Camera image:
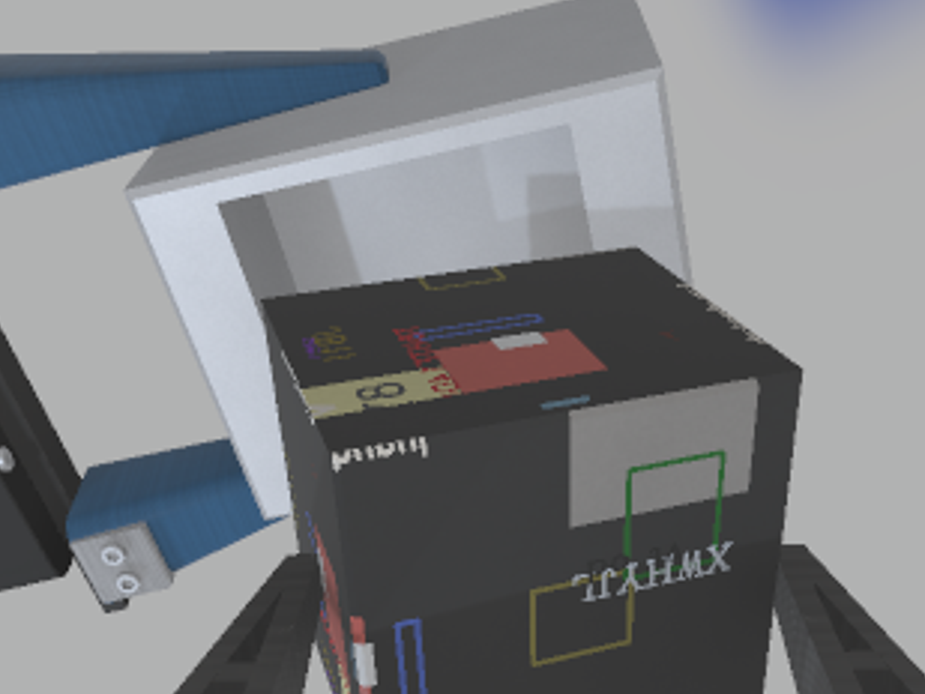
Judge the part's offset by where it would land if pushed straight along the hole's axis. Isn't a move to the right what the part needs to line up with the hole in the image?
No

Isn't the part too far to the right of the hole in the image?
Yes

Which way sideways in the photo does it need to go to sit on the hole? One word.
left

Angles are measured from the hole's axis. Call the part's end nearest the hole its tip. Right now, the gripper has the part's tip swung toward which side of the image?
Left

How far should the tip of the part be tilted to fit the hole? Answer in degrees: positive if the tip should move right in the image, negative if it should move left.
+18°

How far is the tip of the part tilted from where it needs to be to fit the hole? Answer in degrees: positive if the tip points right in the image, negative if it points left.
-18°

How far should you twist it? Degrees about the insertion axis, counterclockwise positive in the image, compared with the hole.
+12

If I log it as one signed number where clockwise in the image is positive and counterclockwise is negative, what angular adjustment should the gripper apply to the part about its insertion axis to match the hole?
-12°

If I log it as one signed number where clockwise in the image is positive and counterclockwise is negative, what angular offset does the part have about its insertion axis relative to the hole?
12°

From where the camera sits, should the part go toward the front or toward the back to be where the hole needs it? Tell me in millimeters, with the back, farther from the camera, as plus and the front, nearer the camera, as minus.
-3 mm

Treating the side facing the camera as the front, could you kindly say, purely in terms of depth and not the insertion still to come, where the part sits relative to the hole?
Behind it

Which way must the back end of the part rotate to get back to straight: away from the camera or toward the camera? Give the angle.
Away from the camera, 6°

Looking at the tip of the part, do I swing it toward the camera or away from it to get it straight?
Toward

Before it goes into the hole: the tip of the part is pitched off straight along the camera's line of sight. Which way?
Away from the lens
